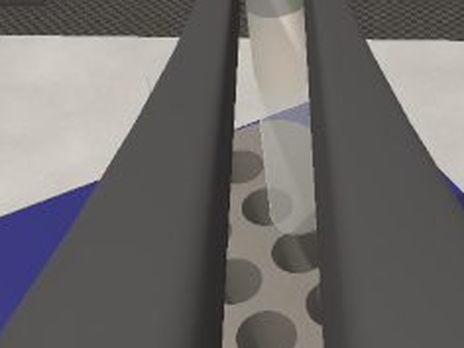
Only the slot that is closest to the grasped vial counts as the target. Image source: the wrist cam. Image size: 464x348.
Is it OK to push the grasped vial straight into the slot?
Not yet. Swing the grasped vial's top 2° closer to the camera, pivoting on its lower end. Shift the grasped vial 0.0007 m farther from the camera. Then guide it straight in.
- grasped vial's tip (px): (297, 217)
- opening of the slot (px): (298, 251)
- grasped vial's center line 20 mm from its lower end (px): (288, 126)
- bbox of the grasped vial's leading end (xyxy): [273, 200, 321, 235]
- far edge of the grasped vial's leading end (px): (296, 200)
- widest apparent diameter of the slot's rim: 55 px
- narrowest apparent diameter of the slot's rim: 43 px
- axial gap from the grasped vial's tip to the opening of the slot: 0.0090 m
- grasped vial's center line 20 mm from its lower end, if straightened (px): (291, 129)
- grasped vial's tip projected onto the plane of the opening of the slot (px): (300, 254)
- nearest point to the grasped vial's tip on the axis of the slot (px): (296, 214)
